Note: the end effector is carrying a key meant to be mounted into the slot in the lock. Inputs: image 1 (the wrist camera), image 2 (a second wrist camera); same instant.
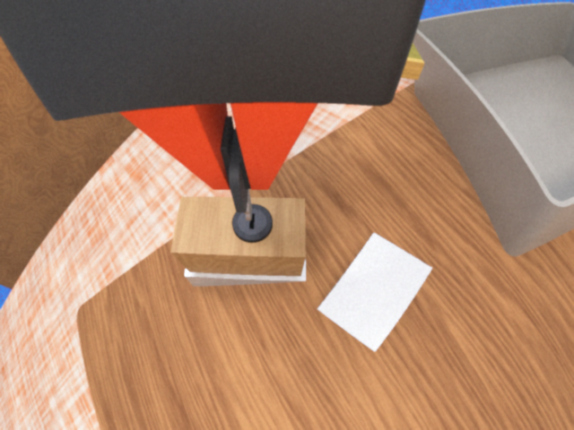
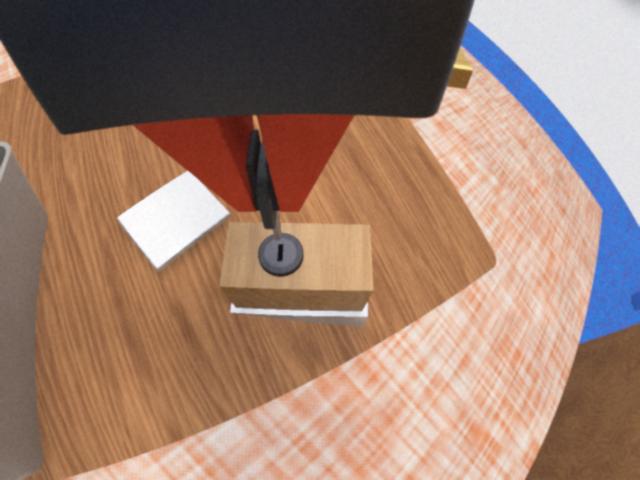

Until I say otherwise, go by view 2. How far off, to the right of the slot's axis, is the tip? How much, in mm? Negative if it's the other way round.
+0.7
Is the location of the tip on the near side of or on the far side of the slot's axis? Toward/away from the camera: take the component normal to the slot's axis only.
far side
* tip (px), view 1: (249, 216)
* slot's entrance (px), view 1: (252, 221)
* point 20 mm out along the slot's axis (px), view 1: (248, 200)
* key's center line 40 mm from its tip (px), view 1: (239, 161)
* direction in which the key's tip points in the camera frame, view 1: [-0.01, 0.46, 0.89]
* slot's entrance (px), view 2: (280, 252)
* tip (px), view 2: (278, 234)
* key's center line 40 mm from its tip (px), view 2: (267, 172)
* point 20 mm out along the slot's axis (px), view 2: (275, 230)
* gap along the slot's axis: 10.8 mm
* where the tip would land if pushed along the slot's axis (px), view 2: (280, 246)
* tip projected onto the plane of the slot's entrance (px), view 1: (251, 226)
